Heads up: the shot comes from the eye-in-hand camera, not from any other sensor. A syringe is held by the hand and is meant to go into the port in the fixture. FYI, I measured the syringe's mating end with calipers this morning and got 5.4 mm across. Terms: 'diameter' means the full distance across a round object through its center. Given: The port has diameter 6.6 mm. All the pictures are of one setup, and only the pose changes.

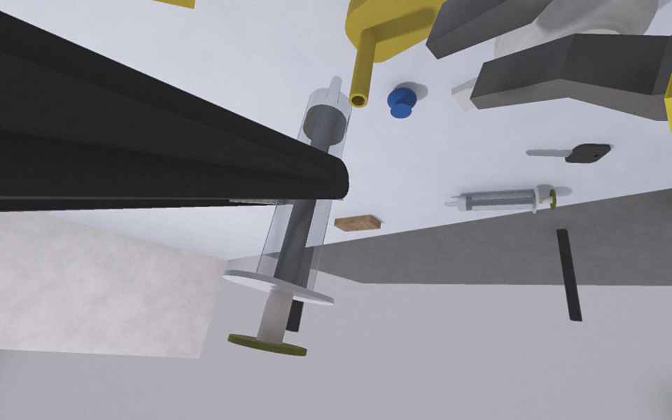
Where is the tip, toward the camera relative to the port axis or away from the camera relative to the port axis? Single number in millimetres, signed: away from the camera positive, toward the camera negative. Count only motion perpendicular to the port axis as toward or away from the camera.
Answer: -14.4

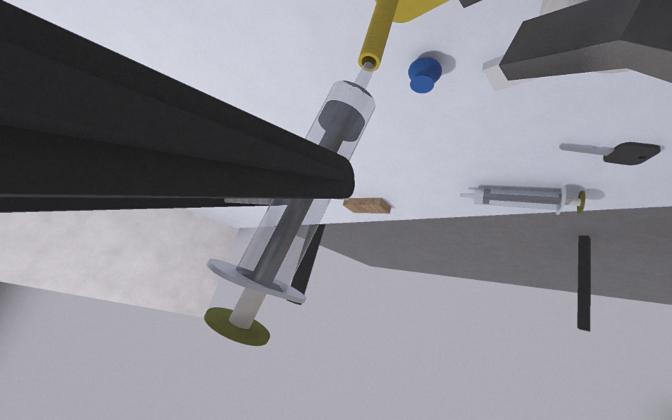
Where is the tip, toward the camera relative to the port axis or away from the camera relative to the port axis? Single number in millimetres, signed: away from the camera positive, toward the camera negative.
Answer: -7.6
